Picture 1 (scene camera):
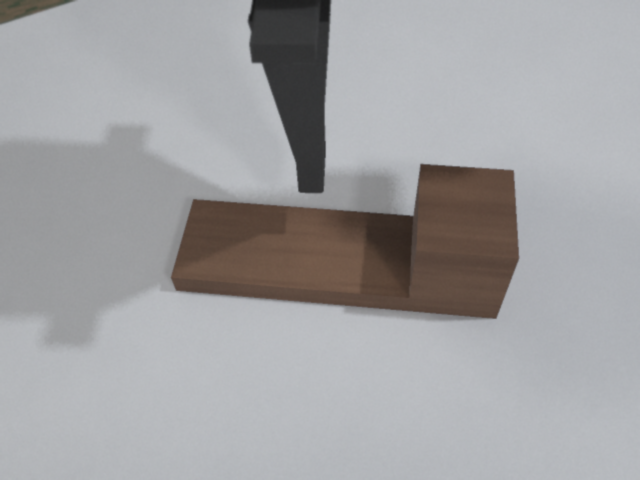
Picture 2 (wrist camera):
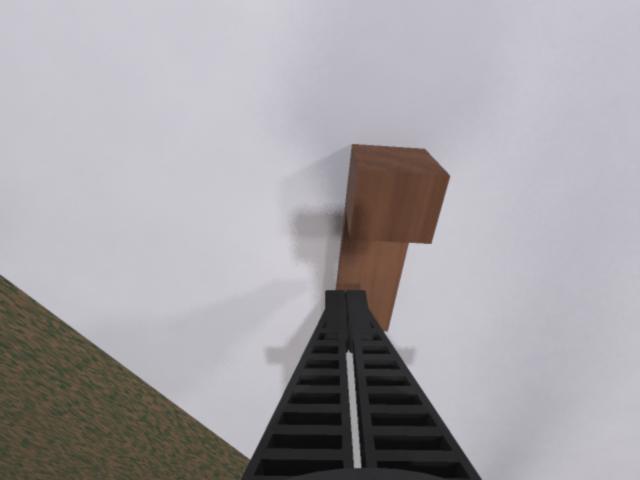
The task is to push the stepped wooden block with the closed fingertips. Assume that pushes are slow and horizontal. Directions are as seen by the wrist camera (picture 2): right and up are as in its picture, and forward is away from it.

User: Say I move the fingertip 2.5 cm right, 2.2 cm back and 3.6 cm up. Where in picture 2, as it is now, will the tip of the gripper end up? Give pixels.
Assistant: (403, 226)

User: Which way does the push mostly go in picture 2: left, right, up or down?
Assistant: up

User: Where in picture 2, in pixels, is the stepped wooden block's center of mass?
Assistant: (379, 228)

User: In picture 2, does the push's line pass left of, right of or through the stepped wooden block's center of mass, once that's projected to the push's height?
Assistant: Through it

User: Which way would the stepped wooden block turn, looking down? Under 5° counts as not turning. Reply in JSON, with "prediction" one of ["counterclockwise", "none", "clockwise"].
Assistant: {"prediction": "none"}

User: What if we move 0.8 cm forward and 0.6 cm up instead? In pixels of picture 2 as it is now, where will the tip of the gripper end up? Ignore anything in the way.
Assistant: (344, 283)

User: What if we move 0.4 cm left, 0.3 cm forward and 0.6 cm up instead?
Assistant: (336, 285)

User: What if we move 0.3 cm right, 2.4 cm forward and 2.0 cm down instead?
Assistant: (346, 321)

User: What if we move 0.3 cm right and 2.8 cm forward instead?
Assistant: (346, 288)

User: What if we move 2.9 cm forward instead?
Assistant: (341, 288)
